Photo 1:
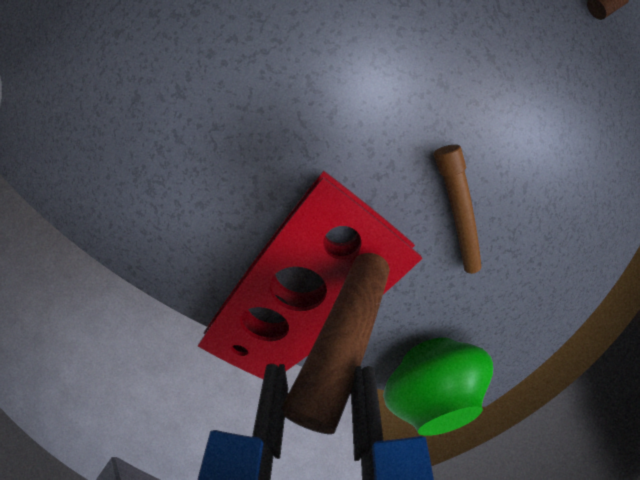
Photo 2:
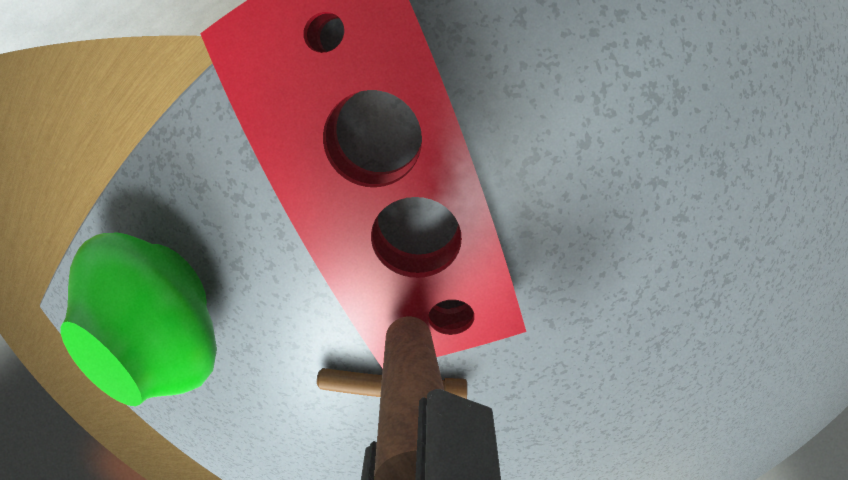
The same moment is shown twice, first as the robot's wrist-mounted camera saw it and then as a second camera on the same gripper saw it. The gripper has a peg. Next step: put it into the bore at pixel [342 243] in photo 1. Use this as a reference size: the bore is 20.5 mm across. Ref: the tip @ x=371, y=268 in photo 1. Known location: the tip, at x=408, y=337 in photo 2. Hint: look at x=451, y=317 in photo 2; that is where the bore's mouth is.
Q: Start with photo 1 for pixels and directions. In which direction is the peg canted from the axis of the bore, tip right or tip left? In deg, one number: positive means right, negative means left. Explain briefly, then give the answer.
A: Tip at x=371, y=268
50 mm back along its center line: x=342, y=341
If it were straight, that would be at x=388, y=338
The difference has a component of 45.6 px left
At about 2.51 px/mm, that's 45.6 / 2.51 = 18.2 mm
Its back end leans asin(18.2 / 50) = 21° that way, so its tip points right
Final answer: 21
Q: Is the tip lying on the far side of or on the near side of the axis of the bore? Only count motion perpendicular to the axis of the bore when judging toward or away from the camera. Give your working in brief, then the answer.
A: Photo 1: tip at x=371, y=268, bore at x=342, y=243
Photo 2: tip at x=408, y=337, bore at x=451, y=317
Let g be the gap along the axis, d the offset away from photo 1's camera, and s the offset to the right in photo 1
s ≈ 12.7 mm
In photo 1 it looks 15.1 mm out along the axis: 0.48 g + 0.87 d - 0.08 s = 15.1
In photo 2 it looks 7.9 mm out along the axis: 0.65 g - 0.29 d + 0.7 s = 7.9
Solving: g = 5.4 mm, d = 15.5 mm
Final answer: far side
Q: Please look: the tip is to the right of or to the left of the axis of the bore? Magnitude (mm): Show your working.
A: Tip at x=371, y=268, bore at x=342, y=243
Gap along the axis ≈ 5.4 mm
Pushed straight in, it lands at x=369, y=262
Its miss has a component of 23.2 px right
Scale that way ≈ 1.83 px/mm
Offset = 23.2 / 1.83 = 12.7 mm
Final answer: 12.7 mm right
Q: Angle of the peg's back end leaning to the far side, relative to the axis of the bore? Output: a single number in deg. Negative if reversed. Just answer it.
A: 1
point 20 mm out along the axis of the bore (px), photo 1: x=344, y=263
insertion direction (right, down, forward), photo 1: [0.02, -0.47, 0.88]
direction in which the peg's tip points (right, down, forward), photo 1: [0.37, -0.52, 0.77]
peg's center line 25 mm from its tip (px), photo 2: x=410, y=363
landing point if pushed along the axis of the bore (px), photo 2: x=409, y=329
